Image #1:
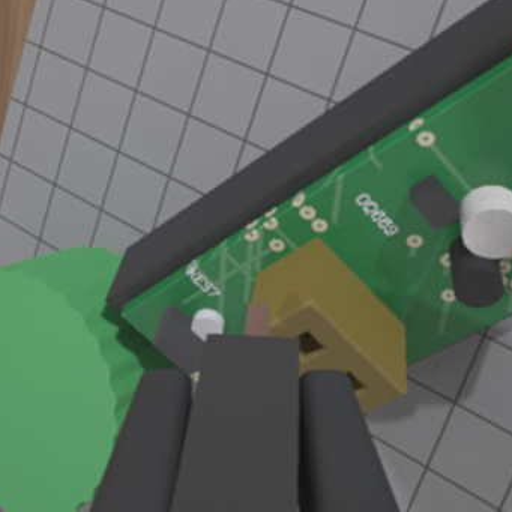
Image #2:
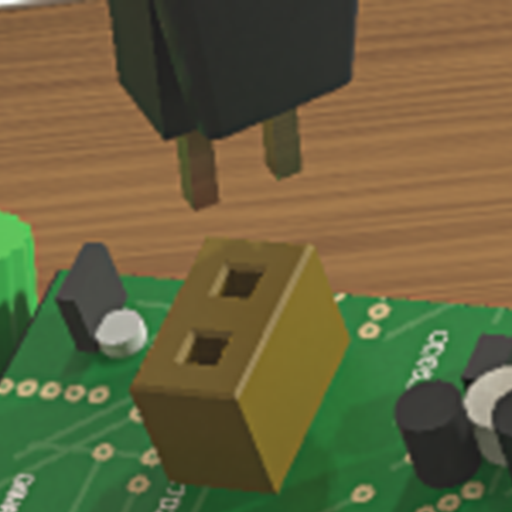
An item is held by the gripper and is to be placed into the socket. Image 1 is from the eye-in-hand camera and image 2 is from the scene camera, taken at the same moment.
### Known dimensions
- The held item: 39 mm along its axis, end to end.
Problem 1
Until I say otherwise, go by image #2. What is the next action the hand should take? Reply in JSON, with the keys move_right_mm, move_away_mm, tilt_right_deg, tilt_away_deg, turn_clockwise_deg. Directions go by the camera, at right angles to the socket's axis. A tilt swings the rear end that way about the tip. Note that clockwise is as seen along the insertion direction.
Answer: {"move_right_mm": -5.9, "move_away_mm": -9.2, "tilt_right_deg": -12, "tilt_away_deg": 1, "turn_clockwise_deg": -41}
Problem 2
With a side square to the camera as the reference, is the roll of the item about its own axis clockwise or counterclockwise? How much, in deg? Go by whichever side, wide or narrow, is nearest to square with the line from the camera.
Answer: counterclockwise, 23°
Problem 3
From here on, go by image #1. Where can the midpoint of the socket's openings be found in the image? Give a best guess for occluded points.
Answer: (326, 367)
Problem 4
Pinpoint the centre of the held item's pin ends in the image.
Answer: (258, 343)
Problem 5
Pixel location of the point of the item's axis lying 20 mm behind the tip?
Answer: (246, 467)
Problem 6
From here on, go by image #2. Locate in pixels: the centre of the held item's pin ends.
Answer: (242, 183)
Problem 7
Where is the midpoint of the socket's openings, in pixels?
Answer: (220, 313)
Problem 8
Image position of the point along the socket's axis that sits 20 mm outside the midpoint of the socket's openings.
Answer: (151, 143)
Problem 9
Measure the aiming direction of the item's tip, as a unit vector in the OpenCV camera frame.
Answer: [0.01, 0.66, 0.75]
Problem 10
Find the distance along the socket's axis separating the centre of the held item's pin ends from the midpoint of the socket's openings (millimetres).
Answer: 4.8 mm
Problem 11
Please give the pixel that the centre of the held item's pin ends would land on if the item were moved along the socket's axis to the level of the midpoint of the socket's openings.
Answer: (258, 223)
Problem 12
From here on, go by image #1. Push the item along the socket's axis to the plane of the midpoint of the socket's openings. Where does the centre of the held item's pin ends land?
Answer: (263, 314)
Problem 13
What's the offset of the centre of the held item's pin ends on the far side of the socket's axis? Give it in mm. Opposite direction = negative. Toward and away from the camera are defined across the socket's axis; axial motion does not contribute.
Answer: -7.1
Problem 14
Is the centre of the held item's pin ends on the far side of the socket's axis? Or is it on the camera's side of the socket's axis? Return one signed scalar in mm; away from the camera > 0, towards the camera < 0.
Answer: -7.1
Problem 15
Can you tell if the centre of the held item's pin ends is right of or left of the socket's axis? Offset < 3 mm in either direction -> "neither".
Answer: left
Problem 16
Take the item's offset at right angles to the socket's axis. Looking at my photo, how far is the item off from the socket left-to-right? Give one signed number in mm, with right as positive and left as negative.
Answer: -8.2 mm
